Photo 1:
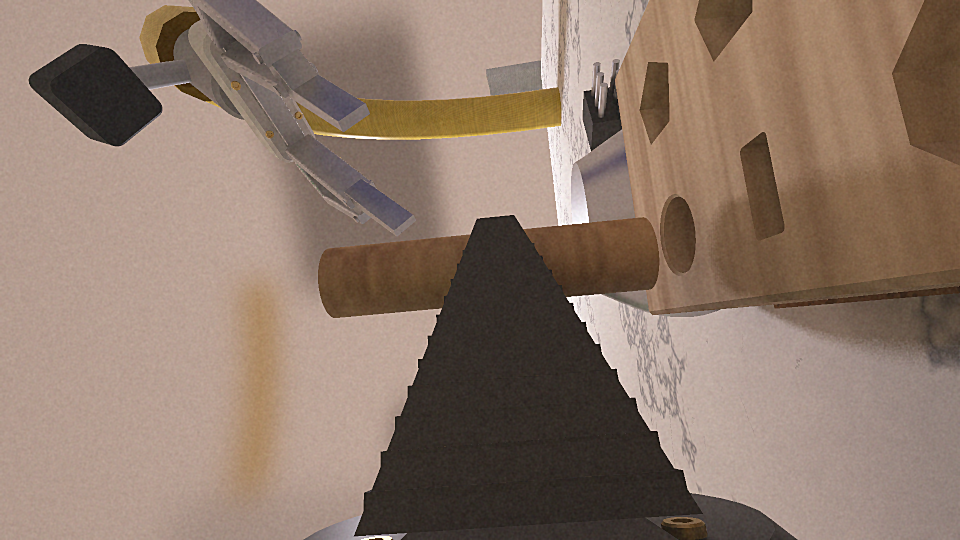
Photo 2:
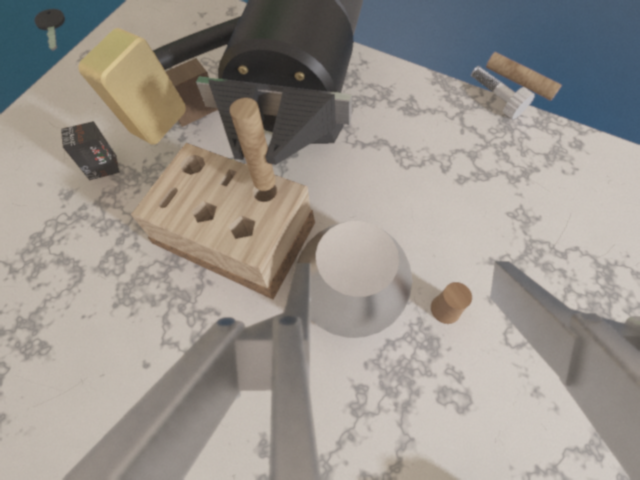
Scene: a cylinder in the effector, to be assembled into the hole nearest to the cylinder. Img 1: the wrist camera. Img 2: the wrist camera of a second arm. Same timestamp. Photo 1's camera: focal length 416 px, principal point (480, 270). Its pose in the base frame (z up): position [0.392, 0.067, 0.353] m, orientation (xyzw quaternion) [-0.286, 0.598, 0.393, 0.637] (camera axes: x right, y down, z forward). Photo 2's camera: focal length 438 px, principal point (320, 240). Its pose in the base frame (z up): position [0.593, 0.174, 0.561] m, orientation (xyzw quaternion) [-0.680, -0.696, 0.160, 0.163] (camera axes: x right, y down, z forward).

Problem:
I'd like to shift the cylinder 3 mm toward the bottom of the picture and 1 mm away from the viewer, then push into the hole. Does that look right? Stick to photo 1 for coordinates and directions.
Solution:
Not yet. That move goes the wrong way. Shift the cylinder 3 mm toward the top of the picture and 1 mm away from the viewer. Then slide it straight in.
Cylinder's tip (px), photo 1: (645, 253)
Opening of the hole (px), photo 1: (676, 235)
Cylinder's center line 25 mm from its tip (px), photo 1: (517, 265)
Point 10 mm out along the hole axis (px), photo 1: (624, 240)
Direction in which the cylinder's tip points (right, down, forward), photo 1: [0.99, -0.09, -0.05]
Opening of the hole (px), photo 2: (264, 191)
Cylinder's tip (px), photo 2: (264, 181)
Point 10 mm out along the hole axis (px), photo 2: (262, 182)
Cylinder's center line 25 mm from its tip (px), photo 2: (257, 155)
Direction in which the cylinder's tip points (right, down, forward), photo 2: [0.06, 0.47, 0.88]
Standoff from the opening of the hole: 7 mm
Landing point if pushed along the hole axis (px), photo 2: (266, 187)
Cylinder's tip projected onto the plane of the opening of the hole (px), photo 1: (680, 250)
